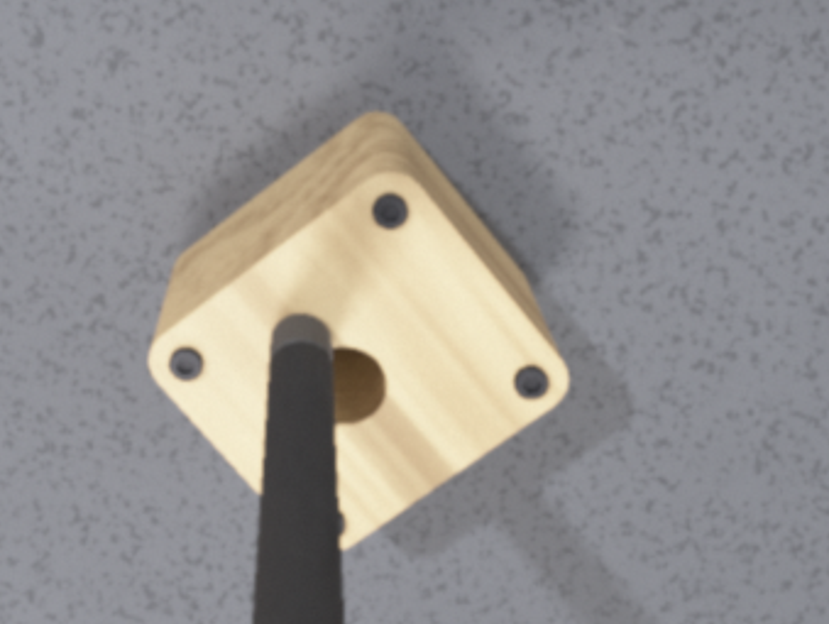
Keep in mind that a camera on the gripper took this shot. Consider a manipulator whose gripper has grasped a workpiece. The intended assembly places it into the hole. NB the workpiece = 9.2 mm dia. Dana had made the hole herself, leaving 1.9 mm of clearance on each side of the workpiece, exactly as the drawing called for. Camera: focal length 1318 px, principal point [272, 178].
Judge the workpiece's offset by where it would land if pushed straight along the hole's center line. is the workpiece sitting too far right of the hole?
no
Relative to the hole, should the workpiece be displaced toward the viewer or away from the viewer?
Away from the viewer
